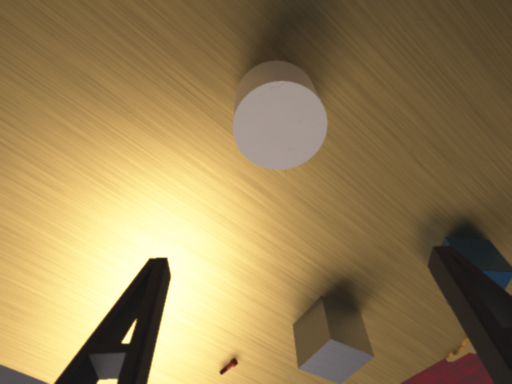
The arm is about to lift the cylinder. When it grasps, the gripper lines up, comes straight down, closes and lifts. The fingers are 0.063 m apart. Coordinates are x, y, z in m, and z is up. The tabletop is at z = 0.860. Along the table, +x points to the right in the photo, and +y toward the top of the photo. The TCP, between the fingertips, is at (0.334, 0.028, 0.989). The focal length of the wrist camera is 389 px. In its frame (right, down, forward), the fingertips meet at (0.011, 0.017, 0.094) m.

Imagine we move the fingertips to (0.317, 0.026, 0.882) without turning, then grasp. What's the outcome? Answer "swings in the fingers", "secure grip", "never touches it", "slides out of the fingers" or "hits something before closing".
hits something before closing

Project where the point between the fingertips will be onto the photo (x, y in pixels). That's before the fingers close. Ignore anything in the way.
(238, 112)

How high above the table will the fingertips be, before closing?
0.022 m

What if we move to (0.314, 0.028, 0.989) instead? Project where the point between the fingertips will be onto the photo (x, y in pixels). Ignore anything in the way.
(216, 262)

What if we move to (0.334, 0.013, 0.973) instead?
(290, 262)

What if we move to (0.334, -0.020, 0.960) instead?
(282, 306)

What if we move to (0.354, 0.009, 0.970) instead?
(351, 265)

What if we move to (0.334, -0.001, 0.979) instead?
(290, 309)

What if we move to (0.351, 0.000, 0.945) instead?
(327, 237)

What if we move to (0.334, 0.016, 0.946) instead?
(283, 202)

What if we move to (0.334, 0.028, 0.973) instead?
(292, 221)
